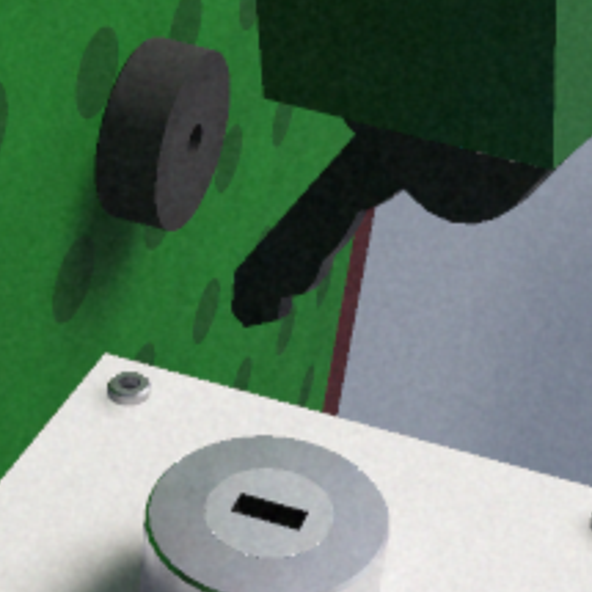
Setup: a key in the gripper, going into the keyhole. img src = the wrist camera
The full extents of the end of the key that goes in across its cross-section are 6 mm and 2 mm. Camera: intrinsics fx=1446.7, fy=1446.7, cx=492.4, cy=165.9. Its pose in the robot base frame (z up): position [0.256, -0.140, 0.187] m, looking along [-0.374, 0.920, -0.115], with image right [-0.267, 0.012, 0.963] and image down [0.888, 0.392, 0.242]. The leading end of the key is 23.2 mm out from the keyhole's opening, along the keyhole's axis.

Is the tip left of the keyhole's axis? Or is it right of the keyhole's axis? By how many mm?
left, 4.1 mm

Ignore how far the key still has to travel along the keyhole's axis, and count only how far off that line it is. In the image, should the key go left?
No

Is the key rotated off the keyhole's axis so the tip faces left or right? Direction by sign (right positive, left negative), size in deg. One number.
-29

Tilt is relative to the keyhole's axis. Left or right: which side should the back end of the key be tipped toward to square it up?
Left

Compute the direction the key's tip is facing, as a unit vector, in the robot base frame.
[0.58, 0.65, -0.49]

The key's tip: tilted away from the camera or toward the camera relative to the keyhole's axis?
away

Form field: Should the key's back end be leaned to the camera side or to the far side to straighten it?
The back end should be leaned 7° to the far side.

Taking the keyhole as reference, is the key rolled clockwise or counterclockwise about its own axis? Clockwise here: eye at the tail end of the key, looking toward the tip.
clockwise

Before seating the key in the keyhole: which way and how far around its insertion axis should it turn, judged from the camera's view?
counterclockwise 17°

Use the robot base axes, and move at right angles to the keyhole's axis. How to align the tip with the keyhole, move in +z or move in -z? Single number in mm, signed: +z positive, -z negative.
+3.3

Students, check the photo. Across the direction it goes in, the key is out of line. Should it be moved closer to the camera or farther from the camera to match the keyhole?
Farther

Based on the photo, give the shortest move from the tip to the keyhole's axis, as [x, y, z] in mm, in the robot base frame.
[-2.3, 2.0, 3.3]

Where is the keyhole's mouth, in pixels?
[269, 511]

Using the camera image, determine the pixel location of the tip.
[244, 316]

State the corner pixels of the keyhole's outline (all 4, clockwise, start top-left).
[240, 492], [308, 512], [299, 531], [230, 511]

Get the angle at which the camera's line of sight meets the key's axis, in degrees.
53°

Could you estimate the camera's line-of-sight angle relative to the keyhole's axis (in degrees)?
48°

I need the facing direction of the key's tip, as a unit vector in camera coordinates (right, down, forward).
[-0.62, 0.65, 0.44]

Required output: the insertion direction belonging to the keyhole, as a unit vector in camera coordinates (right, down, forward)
[-0.16, 0.87, 0.47]

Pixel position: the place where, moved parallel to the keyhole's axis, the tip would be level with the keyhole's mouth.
[223, 523]

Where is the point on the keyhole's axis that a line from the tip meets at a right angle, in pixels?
[293, 307]

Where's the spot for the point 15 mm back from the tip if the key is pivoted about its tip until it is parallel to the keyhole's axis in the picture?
[260, 161]

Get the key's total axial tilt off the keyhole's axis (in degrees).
30°
